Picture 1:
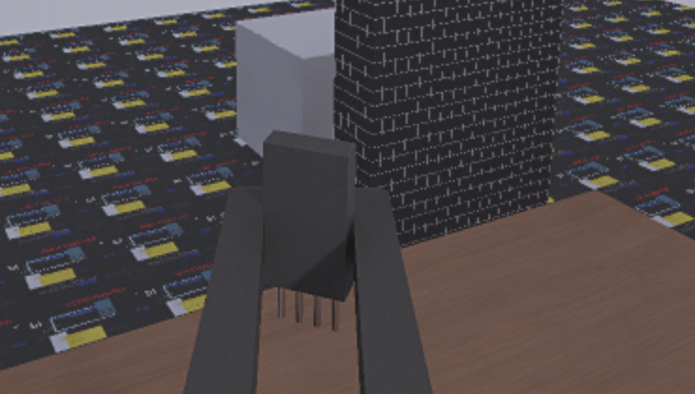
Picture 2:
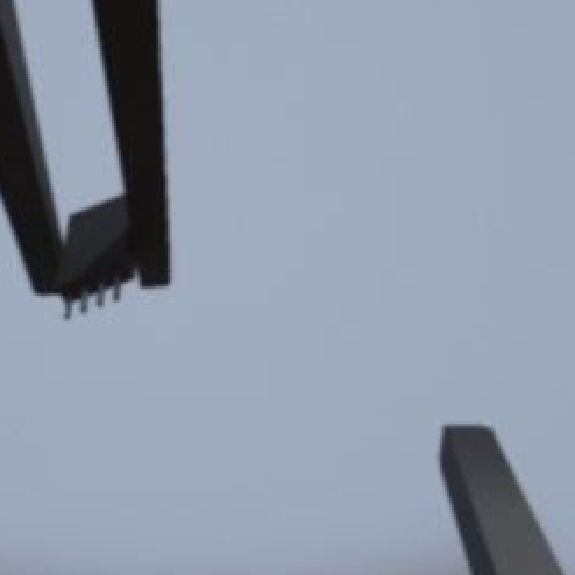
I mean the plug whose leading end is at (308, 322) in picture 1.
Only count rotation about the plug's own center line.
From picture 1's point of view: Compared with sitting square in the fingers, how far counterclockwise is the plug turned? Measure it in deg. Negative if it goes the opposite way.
-19
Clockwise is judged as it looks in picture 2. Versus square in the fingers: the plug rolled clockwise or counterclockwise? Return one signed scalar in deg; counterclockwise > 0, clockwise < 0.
19
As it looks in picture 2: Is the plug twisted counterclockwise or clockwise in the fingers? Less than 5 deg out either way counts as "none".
counterclockwise
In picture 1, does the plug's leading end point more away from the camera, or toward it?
away
